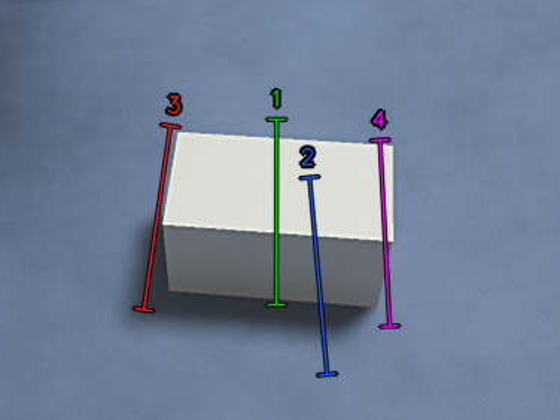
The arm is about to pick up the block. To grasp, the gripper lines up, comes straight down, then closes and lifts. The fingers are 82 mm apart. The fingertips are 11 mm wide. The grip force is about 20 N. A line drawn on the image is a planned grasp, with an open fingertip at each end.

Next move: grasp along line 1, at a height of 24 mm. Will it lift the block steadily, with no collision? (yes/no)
yes
